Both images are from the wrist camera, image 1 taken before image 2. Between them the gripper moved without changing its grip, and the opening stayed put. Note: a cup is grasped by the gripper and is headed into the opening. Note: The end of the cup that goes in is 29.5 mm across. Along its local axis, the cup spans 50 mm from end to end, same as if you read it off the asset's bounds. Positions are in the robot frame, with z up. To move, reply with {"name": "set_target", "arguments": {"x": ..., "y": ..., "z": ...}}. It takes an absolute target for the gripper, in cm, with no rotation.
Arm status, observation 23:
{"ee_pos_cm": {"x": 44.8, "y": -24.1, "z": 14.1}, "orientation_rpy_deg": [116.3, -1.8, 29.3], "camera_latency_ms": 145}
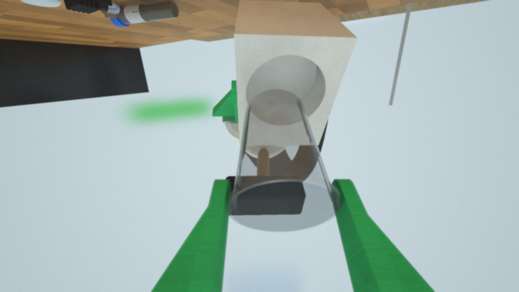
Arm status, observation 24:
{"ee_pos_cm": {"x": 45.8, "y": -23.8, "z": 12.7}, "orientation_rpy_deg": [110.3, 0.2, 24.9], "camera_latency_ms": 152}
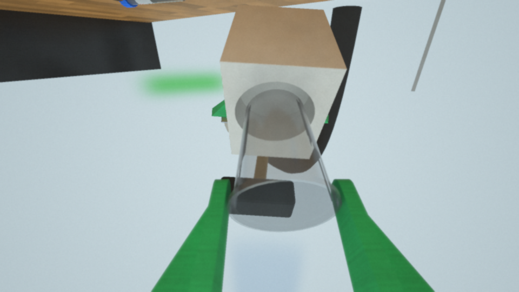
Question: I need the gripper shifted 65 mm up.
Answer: {"name": "set_target", "arguments": {"x": 45.8, "y": -23.8, "z": 19.2}}

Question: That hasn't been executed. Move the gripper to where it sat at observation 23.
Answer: {"name": "set_target", "arguments": {"x": 44.8, "y": -24.1, "z": 14.1}}
